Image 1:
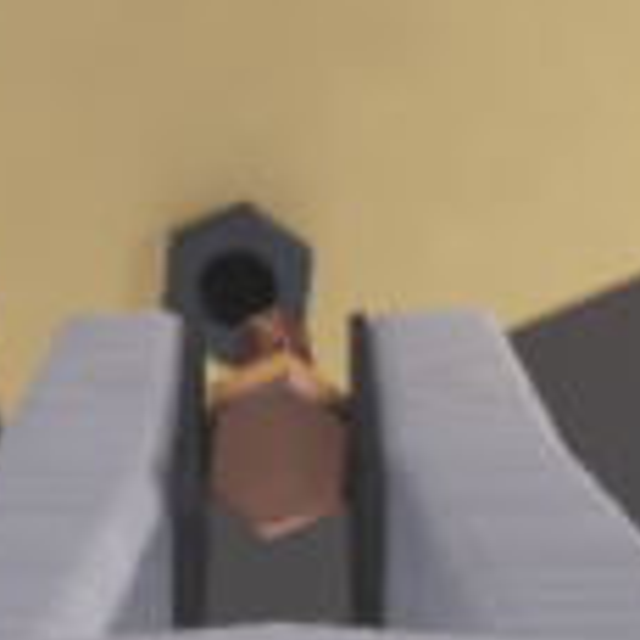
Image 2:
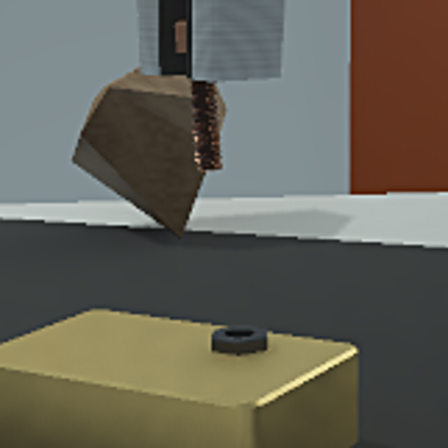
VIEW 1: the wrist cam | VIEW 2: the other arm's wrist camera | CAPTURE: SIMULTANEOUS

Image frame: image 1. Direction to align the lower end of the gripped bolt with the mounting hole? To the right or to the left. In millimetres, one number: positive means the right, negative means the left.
-2.9
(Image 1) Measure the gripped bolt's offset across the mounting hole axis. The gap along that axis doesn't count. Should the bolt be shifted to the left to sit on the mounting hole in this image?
Yes
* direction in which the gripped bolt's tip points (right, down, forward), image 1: [0.02, -0.17, 0.99]
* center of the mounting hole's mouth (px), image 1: [237, 289]
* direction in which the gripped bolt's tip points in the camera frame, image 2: [0.09, 0.90, 0.42]
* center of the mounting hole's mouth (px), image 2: [239, 333]
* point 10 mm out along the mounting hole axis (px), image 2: [238, 290]
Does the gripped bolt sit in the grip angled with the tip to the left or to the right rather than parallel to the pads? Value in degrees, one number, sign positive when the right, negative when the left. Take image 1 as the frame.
-1
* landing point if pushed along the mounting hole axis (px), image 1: [270, 236]
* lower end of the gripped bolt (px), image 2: [209, 168]
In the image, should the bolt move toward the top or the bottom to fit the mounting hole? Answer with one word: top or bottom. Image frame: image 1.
bottom
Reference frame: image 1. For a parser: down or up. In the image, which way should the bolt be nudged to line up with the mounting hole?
down
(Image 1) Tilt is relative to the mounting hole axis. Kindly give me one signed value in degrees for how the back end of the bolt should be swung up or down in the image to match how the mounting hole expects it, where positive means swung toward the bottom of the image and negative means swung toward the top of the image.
+3°
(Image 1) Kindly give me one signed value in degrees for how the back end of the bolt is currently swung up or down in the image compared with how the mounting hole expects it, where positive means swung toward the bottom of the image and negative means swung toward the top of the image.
-3°
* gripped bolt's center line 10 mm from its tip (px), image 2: [205, 121]
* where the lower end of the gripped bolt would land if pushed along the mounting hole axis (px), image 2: [215, 334]
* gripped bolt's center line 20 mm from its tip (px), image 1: [276, 415]
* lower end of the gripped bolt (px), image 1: [272, 351]
